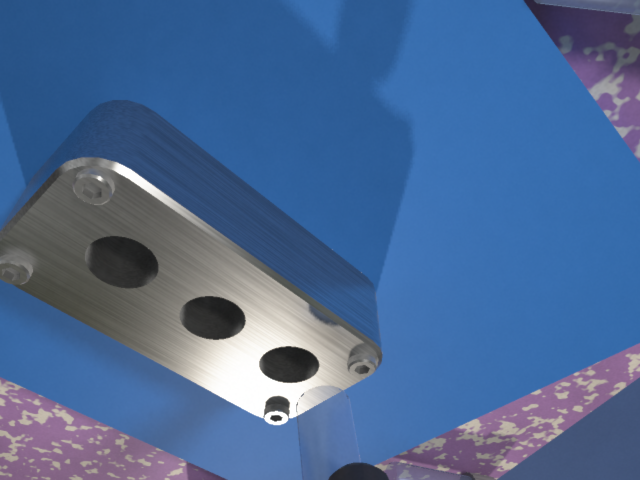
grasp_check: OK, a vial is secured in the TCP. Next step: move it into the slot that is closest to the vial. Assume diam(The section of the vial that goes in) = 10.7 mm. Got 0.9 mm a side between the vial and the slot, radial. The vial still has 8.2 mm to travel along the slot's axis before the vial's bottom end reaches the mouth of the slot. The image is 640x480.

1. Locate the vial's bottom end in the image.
x=322, y=400
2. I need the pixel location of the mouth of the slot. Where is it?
x=289, y=365
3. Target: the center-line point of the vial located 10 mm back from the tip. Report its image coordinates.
x=328, y=446
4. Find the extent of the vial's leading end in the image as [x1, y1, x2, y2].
[298, 385, 346, 415]
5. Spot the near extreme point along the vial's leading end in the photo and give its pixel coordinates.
x=323, y=385
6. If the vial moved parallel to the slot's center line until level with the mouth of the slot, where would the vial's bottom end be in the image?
x=322, y=366
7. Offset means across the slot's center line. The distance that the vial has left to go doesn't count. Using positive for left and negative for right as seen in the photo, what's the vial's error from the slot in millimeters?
-7 mm
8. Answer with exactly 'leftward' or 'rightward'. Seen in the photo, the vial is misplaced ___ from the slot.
rightward
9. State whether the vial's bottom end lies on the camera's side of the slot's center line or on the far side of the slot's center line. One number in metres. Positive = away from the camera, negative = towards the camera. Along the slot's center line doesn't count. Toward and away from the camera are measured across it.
0.000
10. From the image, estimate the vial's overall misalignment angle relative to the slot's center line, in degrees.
6.0°
